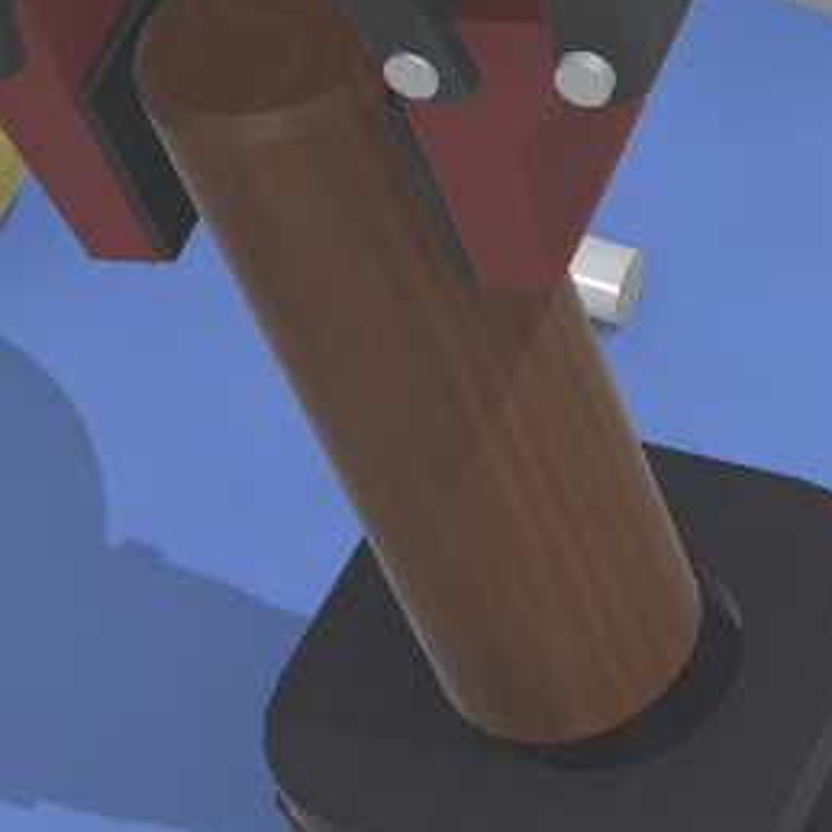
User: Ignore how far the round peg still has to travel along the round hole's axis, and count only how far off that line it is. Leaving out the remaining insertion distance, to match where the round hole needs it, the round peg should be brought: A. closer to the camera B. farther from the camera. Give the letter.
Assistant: A

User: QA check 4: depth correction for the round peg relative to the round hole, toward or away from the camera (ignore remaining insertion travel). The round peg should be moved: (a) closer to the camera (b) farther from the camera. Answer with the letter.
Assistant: a

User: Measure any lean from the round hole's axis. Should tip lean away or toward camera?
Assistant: away

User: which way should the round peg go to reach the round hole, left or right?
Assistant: right

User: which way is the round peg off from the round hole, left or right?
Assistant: left

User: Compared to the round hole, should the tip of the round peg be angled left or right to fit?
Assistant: Left.

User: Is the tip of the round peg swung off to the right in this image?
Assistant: Yes.
